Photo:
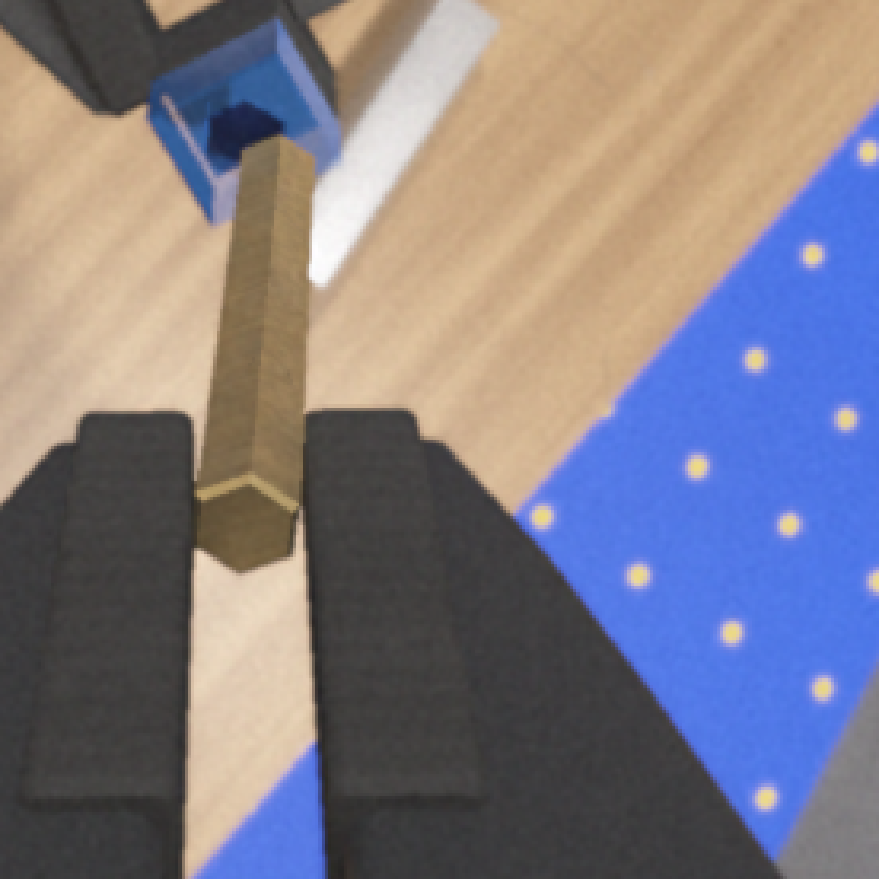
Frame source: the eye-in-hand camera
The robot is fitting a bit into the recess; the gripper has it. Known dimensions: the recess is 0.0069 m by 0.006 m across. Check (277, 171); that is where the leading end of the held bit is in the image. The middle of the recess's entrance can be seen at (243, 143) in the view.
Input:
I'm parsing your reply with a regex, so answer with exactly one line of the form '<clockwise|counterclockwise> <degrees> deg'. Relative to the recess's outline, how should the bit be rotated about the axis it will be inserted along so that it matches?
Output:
counterclockwise 4 deg
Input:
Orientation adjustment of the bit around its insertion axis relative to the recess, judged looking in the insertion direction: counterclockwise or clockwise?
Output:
counterclockwise
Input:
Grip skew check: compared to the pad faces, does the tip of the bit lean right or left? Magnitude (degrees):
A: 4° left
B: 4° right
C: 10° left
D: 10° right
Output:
B
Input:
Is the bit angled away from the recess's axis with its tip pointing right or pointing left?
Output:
right
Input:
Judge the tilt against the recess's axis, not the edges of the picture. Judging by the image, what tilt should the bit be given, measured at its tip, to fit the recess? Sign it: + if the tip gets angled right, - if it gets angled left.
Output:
-2°
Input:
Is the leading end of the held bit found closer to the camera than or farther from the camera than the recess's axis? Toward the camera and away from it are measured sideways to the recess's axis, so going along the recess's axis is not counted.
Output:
closer
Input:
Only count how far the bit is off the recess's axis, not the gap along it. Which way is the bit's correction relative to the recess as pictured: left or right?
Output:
Left
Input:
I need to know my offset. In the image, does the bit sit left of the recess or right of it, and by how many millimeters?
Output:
Right of it, 3 mm
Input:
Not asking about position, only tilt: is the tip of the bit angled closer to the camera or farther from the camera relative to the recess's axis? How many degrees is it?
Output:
1° closer
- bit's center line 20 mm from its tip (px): (265, 304)
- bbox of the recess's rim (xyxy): [205, 104, 282, 181]
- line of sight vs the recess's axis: 22°
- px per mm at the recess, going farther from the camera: 12.0
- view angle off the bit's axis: 24°
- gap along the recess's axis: 9 mm
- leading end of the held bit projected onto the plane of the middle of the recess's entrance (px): (277, 124)
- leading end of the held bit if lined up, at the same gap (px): (241, 191)
